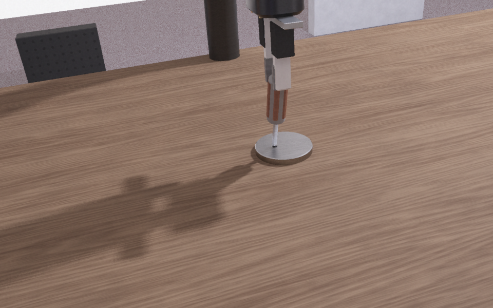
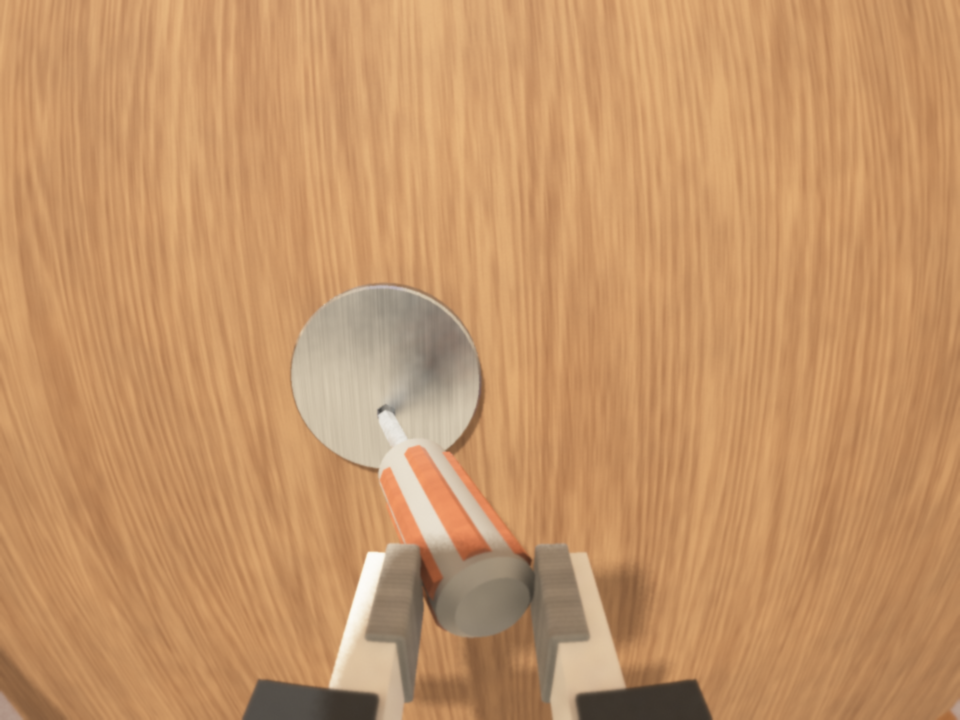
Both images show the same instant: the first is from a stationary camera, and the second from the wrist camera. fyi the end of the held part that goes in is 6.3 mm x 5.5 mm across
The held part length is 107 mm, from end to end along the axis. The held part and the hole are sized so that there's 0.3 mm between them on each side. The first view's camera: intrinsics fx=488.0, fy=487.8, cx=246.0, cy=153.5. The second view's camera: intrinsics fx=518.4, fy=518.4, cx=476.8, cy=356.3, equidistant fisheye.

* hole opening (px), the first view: [274, 146]
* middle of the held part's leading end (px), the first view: [274, 144]
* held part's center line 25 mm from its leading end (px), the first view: [275, 130]
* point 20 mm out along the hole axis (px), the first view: [273, 132]
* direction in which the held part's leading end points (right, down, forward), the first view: [0.00, 0.69, 0.73]
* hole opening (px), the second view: [386, 413]
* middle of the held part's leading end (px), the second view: [385, 417]
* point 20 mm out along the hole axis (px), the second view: [379, 435]
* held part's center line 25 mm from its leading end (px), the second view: [400, 445]
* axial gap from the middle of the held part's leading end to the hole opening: 3 mm
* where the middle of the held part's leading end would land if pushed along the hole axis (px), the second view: [386, 414]
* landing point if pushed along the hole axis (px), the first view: [274, 146]

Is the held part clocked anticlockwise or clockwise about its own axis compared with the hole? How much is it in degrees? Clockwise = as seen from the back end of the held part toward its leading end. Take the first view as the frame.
0°

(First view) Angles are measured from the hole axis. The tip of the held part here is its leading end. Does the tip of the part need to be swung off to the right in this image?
Yes.

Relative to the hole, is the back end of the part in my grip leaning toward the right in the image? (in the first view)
Yes

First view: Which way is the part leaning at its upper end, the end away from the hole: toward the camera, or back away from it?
Toward the camera

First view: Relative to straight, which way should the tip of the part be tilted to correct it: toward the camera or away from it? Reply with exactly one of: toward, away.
toward

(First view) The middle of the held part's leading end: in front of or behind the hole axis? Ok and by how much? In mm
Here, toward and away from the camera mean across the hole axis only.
0 mm
